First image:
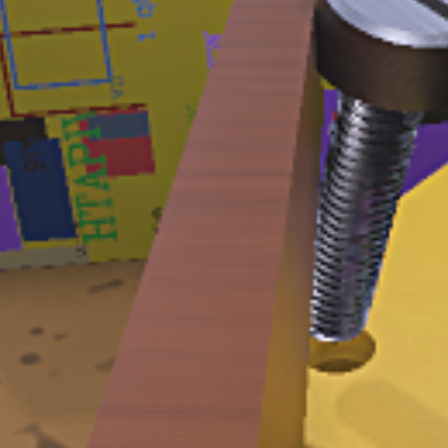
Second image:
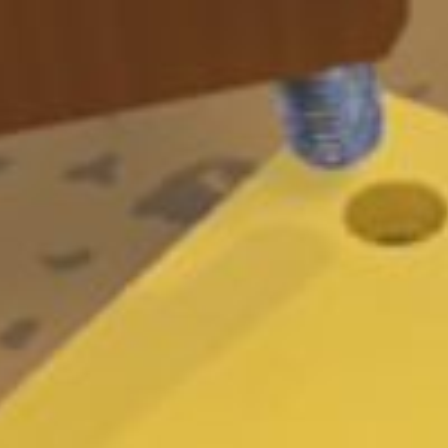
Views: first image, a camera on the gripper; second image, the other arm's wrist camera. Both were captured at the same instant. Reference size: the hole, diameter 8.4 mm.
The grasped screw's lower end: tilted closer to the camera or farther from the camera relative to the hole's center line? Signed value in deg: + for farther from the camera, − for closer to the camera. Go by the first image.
7
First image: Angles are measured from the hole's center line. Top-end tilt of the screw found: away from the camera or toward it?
The top end is tilted 7° toward the camera.
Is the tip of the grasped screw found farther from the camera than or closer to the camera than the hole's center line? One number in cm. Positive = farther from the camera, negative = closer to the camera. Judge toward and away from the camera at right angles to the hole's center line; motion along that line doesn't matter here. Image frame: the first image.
-0.41
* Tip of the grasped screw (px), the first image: (329, 317)
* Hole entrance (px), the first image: (337, 348)
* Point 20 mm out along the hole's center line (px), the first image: (325, 202)
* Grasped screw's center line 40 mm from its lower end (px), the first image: (403, 9)
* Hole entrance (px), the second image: (395, 213)
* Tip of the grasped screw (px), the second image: (335, 132)
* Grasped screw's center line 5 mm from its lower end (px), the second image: (325, 88)
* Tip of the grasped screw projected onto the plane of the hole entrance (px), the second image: (344, 216)
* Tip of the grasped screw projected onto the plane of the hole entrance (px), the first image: (334, 373)
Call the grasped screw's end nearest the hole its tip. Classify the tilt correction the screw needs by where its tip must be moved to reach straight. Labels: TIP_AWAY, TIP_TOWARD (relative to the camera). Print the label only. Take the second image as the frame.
TIP_TOWARD
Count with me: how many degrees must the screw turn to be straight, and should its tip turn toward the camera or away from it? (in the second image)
14 degrees, toward the camera.
